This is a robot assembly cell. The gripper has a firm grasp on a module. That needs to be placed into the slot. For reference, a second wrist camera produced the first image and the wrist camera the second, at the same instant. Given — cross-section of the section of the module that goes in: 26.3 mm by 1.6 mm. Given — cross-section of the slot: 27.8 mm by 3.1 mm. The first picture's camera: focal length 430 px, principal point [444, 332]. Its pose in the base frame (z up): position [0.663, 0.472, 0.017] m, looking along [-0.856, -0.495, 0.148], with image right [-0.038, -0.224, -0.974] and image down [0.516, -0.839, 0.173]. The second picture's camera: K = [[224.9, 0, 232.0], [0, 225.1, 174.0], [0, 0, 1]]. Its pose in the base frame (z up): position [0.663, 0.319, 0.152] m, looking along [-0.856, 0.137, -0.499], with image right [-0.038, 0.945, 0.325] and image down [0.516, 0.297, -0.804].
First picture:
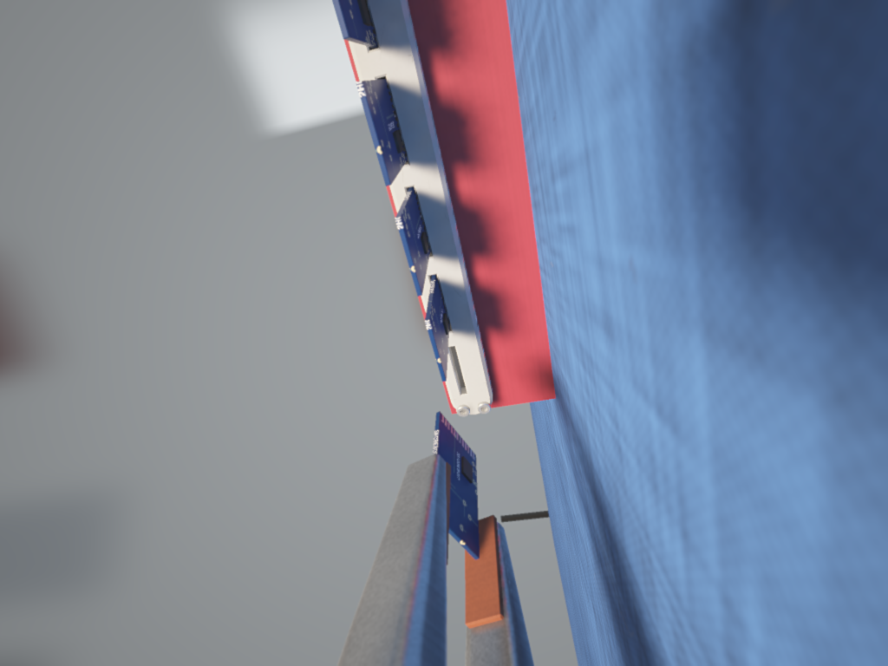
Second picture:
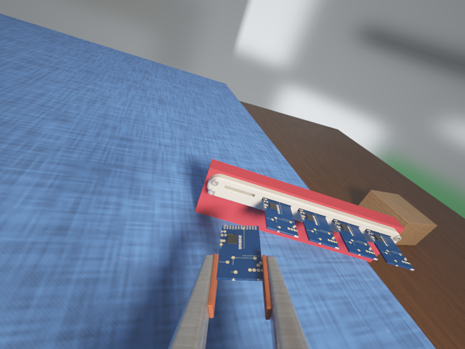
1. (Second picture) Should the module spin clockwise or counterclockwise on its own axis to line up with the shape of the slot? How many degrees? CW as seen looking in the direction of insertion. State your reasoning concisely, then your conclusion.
Across its tip, its midline runs from [222, 225] to [258, 226]
Matched to the slot, that would run from [223, 221] to [257, 230]
So it's rolled about 20° counterclockwise
So: clockwise, 20°
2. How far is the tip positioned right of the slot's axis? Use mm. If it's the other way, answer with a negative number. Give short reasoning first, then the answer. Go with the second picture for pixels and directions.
Tip at [240, 226], slot at [239, 191]
Gap along the axis ≈ 41.8 mm
Pushed straight in, it lands at [240, 192]
Its miss has a component of 1.3 px right
Scale that way ≈ 1.14 px/mm
Offset = 1.3 / 1.14 = 1.1 mm
So: 1.1
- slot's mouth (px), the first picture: [458, 371]
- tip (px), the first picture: [456, 434]
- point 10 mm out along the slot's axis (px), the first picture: [457, 385]
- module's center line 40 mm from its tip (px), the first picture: [455, 530]
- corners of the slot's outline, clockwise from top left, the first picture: [448, 347], [455, 346], [467, 394], [461, 395]
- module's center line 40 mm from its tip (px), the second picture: [239, 276]
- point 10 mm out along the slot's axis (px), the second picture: [239, 198]
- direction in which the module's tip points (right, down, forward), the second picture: [0.04, -0.52, 0.86]
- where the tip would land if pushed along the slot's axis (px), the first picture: [457, 369]
